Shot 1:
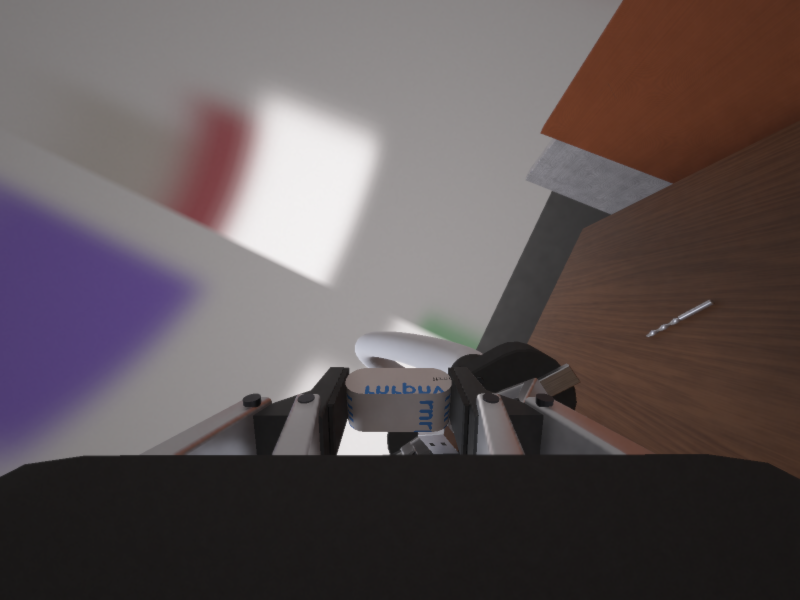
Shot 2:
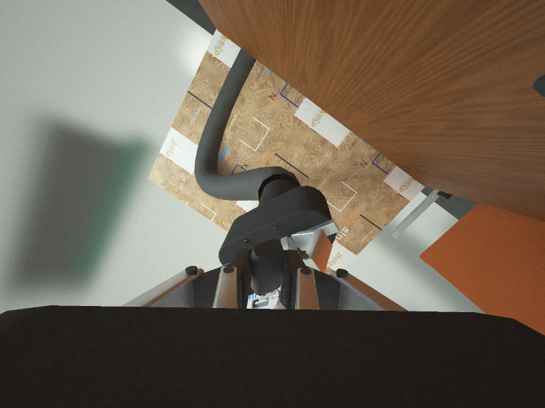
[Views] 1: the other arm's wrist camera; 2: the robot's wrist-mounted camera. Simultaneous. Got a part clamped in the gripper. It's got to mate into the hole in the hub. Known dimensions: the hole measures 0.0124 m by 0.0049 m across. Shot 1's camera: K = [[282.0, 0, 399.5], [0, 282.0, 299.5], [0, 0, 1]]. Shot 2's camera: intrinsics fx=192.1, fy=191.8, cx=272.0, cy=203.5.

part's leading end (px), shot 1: (431, 429)
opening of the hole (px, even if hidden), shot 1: (406, 416)
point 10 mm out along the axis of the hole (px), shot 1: (405, 437)
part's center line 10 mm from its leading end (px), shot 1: (444, 445)
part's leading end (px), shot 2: (266, 294)
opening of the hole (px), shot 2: (260, 302)
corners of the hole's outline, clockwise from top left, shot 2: (253, 301), (267, 296), (267, 303), (252, 308)
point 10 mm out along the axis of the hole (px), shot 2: (251, 296)
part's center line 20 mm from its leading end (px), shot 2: (267, 278)
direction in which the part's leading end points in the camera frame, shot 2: [-0.03, 0.78, 0.63]
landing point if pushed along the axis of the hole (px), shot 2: (271, 298)
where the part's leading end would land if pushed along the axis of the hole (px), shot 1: (431, 416)
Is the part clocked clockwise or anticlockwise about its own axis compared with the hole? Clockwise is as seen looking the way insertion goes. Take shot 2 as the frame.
anticlockwise
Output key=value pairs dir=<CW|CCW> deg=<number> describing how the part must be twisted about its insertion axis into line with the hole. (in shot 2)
dir=CW deg=25
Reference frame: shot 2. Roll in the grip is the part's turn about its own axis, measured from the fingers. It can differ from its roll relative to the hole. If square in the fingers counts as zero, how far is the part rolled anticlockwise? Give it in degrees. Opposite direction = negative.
25
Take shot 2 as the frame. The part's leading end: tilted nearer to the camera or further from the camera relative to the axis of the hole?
further
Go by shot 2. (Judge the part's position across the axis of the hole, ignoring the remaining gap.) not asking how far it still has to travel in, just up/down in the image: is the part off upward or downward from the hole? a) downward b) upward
b
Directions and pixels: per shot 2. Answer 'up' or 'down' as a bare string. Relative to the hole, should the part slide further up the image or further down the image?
down
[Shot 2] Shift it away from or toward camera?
Away
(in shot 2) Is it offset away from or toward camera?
Toward
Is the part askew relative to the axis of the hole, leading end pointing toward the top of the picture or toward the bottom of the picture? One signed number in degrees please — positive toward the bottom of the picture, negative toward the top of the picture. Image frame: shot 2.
20
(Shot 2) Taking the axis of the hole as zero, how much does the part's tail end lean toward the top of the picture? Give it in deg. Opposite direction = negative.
20
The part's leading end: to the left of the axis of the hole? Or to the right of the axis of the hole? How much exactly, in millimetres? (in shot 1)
9.7 mm right
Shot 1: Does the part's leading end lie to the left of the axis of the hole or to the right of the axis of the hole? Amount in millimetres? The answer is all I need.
9.7 mm right
